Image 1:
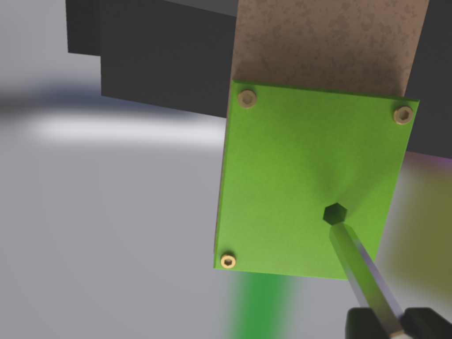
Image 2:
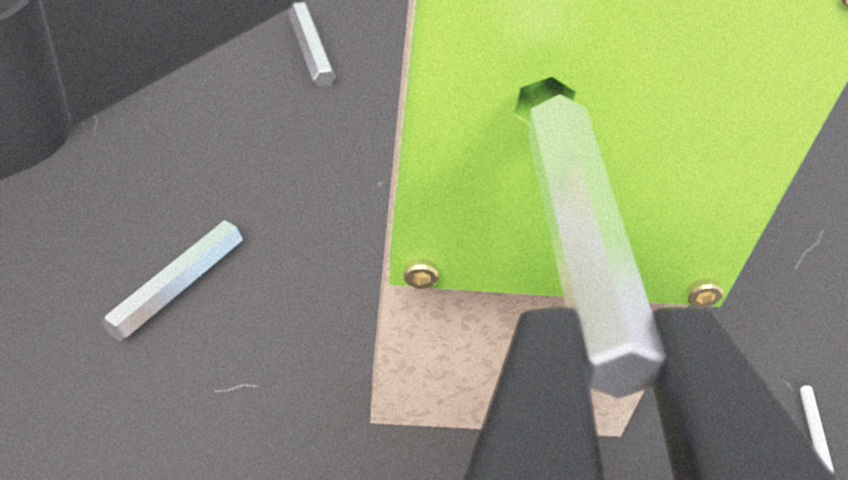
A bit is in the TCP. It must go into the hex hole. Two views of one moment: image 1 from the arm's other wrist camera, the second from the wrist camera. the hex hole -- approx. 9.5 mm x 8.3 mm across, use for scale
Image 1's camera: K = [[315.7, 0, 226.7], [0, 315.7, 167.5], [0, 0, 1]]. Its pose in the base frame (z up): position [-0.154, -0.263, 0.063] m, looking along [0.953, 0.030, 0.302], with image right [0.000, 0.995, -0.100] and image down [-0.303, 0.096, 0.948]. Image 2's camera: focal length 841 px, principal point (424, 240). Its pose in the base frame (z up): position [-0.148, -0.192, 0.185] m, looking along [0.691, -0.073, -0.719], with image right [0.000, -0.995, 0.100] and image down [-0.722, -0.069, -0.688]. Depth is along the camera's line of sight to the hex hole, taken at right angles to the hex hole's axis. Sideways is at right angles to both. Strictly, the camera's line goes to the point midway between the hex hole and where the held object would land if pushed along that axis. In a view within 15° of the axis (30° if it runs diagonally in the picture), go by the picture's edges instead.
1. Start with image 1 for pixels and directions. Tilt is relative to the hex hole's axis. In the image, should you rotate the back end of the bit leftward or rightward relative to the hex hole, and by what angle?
Rightward, 4°
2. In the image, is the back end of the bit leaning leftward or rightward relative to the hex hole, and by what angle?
Leftward, 4°
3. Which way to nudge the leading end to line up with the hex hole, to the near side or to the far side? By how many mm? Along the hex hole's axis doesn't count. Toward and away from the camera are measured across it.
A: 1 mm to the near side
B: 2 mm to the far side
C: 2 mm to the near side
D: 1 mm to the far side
C
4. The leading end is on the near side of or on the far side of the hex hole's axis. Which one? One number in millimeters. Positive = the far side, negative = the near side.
+2
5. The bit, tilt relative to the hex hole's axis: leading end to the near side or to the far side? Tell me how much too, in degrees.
2 degrees to the near side
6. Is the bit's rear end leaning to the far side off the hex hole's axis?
Yes
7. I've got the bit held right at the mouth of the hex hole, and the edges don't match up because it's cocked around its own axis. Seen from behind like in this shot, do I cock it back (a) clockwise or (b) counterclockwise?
a
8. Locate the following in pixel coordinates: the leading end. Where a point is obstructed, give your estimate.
(339, 231)
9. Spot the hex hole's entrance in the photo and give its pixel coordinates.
(335, 214)
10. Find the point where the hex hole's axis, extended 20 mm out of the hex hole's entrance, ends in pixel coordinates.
(355, 242)
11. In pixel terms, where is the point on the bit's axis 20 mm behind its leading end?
(359, 269)
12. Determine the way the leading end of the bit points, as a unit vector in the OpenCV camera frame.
[0.04, -0.37, 0.93]
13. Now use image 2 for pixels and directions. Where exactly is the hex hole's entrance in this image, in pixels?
(545, 103)
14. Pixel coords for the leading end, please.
(556, 119)
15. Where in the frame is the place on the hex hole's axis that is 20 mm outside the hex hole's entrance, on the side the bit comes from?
(560, 196)
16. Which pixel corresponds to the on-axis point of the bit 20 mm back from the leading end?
(580, 211)
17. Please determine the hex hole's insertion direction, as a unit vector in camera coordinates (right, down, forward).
[0.00, -0.72, 0.69]
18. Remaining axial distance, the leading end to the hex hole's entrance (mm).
8 mm
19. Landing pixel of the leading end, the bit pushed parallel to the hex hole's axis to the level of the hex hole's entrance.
(550, 86)
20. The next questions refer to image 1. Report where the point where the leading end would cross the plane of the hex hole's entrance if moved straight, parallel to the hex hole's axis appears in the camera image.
(333, 221)
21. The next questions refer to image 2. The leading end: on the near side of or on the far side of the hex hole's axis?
Near side
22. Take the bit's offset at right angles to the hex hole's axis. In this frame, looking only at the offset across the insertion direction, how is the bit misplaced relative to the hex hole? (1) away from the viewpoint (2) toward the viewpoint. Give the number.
2
